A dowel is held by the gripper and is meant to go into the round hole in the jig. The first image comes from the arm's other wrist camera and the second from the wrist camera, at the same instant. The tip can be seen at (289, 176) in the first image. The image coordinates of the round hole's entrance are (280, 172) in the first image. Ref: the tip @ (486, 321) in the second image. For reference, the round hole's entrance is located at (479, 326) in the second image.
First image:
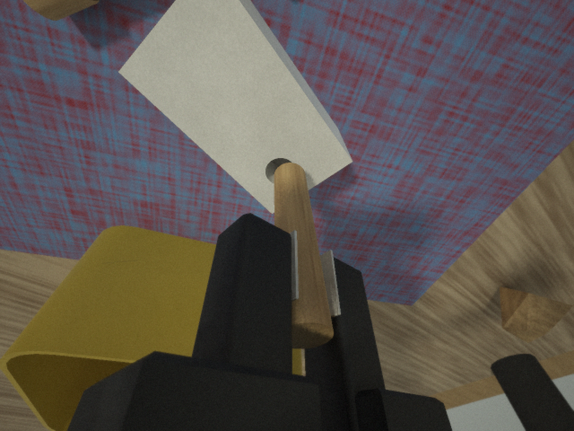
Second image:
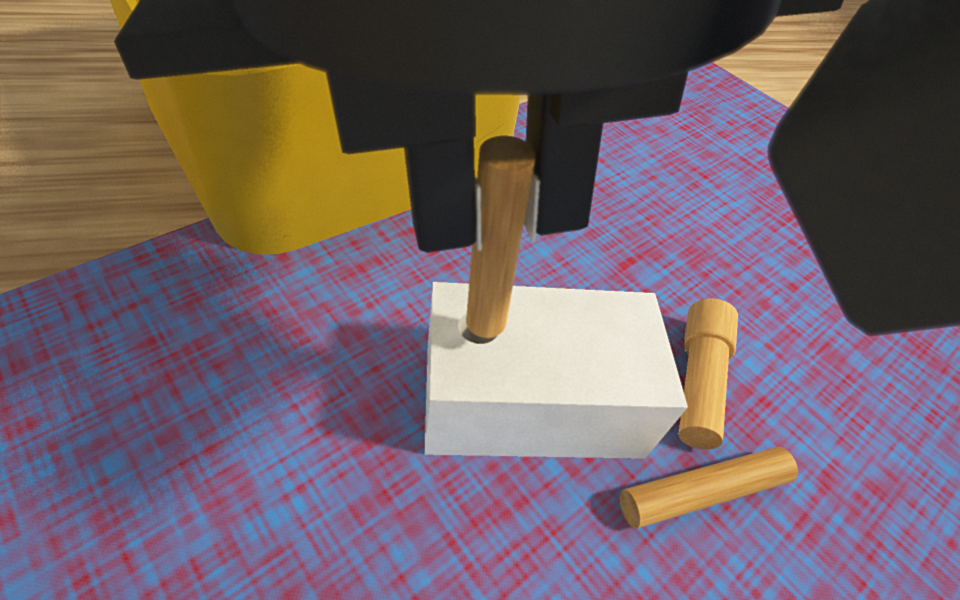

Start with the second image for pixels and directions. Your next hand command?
Tilt the dowel's rear end 3° right, pivoting on its tip. Move the dowel 1.6 mm left and 4.4 mm away from the camera. Then guide it straight in.
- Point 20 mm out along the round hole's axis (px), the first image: (280, 203)
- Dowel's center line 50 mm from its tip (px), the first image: (302, 315)
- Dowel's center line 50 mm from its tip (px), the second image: (505, 170)
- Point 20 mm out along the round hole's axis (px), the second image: (488, 281)
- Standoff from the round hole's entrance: 9.1 mm
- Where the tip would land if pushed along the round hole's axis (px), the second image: (482, 340)
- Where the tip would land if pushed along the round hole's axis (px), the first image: (289, 163)
